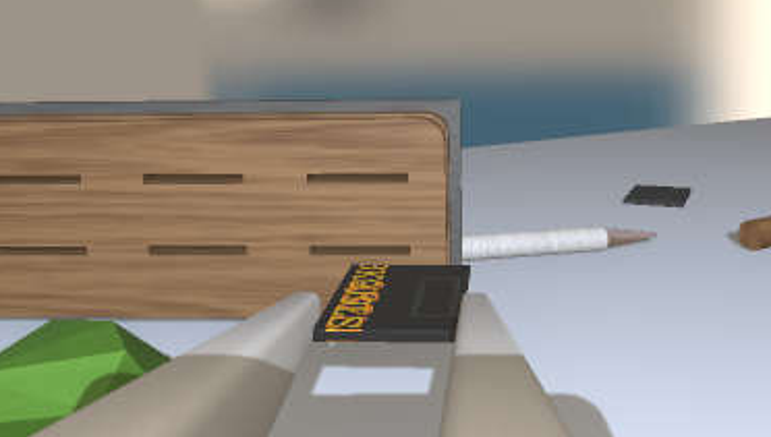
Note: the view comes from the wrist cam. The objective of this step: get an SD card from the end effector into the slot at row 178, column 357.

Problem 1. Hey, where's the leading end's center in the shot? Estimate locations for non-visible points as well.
(410, 269)
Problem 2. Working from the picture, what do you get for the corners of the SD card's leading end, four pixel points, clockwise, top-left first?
(351, 264), (470, 265), (470, 274), (352, 273)
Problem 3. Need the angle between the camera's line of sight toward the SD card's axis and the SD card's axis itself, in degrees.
21°
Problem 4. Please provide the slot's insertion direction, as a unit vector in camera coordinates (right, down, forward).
[0.04, -0.16, 0.99]
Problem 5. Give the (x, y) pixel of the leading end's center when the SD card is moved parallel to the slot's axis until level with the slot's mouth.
(423, 233)
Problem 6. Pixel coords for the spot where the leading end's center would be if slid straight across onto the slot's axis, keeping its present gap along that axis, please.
(332, 204)
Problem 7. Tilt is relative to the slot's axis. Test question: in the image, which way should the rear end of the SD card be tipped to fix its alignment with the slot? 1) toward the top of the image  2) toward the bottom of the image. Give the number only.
1
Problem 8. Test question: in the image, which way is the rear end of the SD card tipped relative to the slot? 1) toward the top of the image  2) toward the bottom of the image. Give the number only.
2
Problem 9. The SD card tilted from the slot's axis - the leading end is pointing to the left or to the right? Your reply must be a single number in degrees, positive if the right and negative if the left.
1
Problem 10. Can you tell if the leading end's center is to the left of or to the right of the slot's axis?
right
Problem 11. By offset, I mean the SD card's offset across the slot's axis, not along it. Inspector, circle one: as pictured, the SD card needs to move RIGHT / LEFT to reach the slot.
Left
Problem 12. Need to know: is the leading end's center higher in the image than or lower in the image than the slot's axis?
lower
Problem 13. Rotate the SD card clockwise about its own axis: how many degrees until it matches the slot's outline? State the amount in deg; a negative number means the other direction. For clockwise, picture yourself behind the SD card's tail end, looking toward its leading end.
0
